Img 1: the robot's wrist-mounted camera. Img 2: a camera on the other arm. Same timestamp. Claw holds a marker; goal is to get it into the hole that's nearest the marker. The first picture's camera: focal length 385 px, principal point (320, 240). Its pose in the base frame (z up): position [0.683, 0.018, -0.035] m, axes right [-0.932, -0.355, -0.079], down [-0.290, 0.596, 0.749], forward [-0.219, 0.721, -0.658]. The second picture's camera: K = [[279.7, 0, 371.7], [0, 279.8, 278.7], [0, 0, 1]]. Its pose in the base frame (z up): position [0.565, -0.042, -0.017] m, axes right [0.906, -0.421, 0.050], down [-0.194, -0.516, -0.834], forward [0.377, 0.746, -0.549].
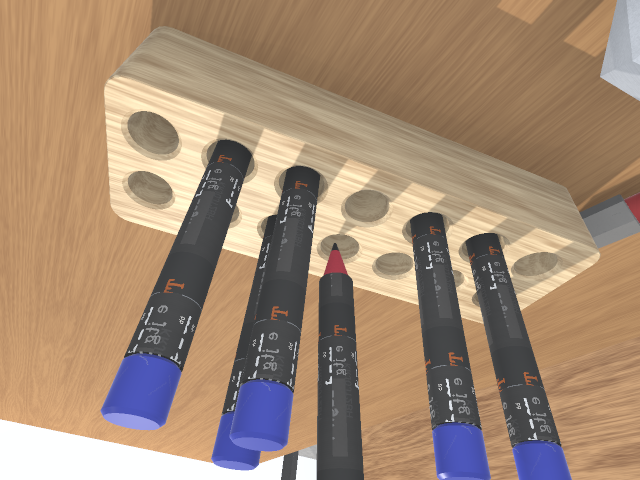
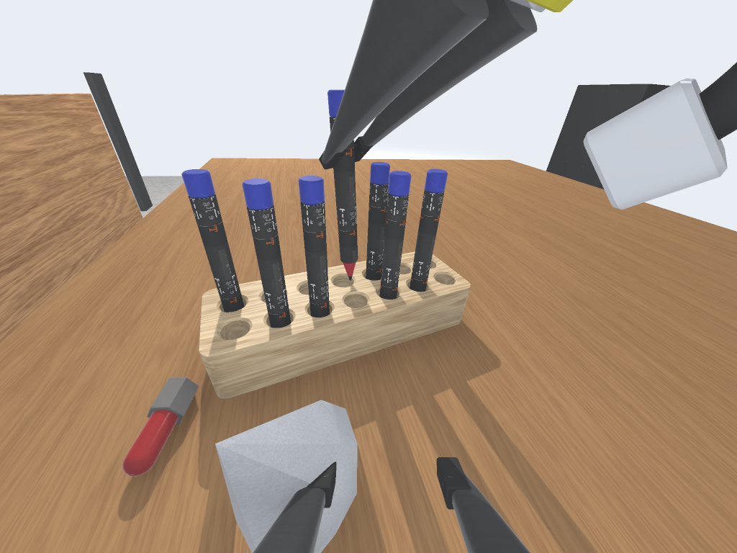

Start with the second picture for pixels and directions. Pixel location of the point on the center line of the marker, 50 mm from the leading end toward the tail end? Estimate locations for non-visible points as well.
(347, 226)

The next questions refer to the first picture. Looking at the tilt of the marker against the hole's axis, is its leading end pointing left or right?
left

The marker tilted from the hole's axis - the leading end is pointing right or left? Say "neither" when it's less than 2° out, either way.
left

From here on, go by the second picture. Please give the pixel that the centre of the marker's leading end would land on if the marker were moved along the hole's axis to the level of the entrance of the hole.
(350, 282)

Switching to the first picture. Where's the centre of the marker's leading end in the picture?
(335, 244)

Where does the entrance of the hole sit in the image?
(339, 249)

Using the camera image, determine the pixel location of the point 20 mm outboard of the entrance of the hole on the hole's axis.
(337, 284)

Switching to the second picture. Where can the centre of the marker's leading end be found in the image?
(350, 280)

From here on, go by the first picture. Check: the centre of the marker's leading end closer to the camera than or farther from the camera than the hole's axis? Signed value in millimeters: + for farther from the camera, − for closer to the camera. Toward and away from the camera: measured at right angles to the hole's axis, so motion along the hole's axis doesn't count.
-6.7

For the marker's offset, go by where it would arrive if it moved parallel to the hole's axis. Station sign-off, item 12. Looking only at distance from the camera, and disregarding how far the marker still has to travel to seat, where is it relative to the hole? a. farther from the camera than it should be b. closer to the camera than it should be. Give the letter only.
b

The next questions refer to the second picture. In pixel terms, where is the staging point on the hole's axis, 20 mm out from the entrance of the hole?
(343, 259)

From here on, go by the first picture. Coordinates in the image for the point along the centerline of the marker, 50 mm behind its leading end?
(337, 346)

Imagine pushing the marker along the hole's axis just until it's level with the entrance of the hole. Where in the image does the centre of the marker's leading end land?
(335, 240)

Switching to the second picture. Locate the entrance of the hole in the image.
(343, 280)

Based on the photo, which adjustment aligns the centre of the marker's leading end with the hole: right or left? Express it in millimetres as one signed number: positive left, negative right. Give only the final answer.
6.1

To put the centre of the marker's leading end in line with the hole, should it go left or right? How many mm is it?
left, 6.1 mm

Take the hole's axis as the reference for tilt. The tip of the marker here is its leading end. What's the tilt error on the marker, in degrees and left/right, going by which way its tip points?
3° right
